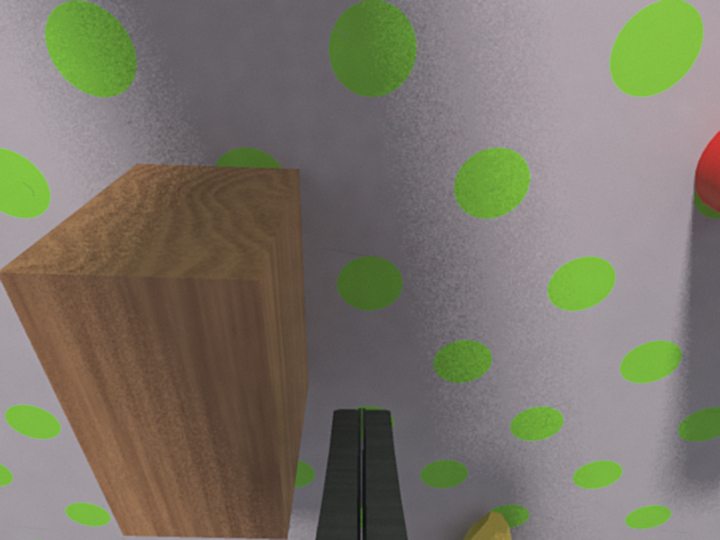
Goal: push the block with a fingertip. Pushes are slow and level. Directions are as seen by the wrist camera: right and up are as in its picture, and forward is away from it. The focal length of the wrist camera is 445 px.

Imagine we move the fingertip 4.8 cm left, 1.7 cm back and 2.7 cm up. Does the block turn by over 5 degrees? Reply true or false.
true

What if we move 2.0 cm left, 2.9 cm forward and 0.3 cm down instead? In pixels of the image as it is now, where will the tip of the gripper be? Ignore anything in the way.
(299, 396)

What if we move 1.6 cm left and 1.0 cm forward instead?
(304, 404)

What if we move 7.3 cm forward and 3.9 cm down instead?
(361, 450)

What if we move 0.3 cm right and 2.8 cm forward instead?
(370, 387)

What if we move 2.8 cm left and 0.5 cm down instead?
(253, 435)

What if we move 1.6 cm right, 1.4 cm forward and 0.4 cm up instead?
(416, 385)

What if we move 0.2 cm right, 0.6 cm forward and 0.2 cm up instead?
(370, 400)

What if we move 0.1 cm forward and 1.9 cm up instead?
(361, 341)
